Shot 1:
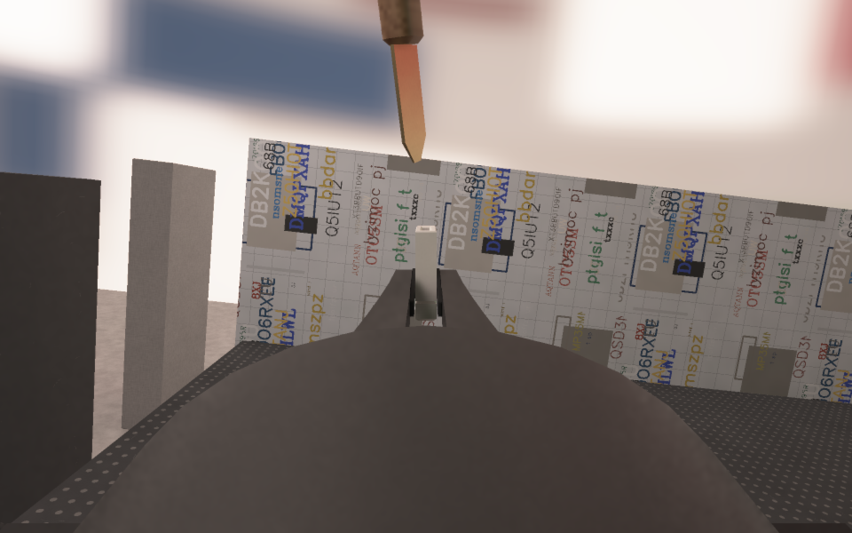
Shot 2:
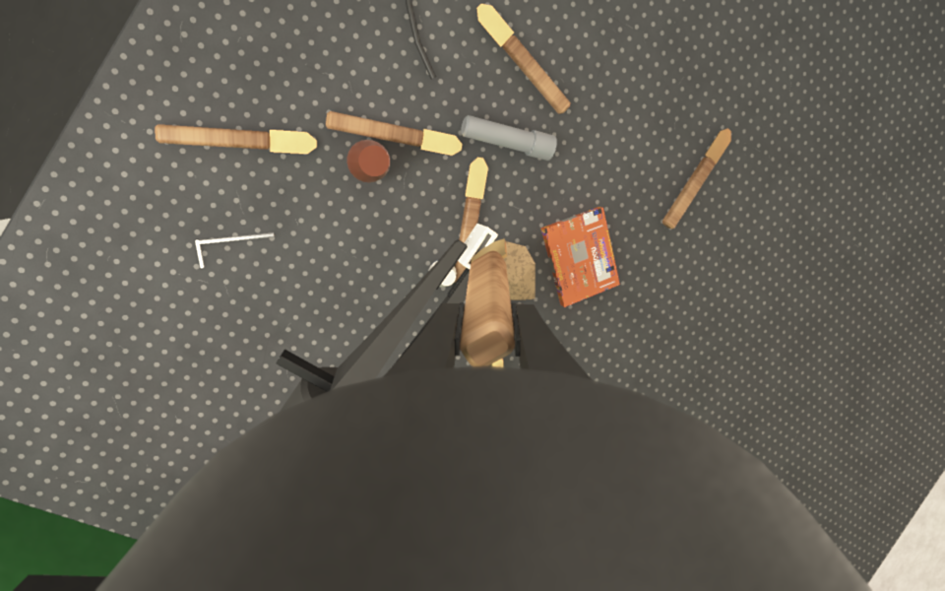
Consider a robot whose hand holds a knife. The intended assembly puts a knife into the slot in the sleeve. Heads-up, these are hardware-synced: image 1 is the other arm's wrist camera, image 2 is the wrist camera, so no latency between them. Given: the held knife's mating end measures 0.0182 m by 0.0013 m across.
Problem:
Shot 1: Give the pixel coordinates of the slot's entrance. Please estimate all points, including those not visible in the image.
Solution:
[426, 228]
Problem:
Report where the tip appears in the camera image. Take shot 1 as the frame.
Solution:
[417, 161]
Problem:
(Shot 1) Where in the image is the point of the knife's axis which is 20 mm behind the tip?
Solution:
[410, 103]
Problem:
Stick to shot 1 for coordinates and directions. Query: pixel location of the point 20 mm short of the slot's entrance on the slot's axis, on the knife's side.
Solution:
[426, 171]
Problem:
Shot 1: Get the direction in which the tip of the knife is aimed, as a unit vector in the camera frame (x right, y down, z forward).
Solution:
[0.10, 0.92, 0.37]
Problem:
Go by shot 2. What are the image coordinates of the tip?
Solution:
[488, 245]
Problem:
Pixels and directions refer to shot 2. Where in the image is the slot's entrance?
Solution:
[480, 249]
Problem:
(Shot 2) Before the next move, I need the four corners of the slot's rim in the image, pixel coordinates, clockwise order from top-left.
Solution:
[488, 233], [492, 235], [472, 266], [468, 263]
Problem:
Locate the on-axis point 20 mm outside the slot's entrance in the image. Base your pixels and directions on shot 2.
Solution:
[488, 254]
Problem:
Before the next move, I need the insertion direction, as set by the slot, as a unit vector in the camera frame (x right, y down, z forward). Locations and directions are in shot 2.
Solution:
[-0.18, -0.19, 0.96]
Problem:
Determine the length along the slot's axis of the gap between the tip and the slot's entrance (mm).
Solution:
23.6
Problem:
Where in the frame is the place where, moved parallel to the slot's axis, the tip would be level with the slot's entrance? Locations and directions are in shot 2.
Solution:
[479, 241]
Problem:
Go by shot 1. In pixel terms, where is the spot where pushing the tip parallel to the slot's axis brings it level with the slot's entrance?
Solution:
[417, 227]
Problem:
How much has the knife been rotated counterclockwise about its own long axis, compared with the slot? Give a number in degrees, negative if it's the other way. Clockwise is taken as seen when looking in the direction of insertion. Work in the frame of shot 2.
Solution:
-23
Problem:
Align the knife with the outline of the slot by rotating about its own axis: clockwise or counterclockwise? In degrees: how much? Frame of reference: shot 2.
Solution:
23 deg counterclockwise
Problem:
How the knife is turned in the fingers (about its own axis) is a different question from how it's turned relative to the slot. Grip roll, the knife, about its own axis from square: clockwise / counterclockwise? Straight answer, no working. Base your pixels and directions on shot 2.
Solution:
Counterclockwise
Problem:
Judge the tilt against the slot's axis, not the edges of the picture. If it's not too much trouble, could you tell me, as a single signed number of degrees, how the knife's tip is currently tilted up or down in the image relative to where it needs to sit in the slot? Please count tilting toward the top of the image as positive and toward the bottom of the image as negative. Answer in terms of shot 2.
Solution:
+7°
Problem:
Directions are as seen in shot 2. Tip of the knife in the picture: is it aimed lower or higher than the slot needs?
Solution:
higher
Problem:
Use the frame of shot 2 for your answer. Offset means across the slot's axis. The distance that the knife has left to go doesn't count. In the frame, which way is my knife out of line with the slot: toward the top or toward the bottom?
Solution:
top
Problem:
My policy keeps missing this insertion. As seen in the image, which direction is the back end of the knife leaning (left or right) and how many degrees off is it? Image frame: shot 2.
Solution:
Left, 12 degrees
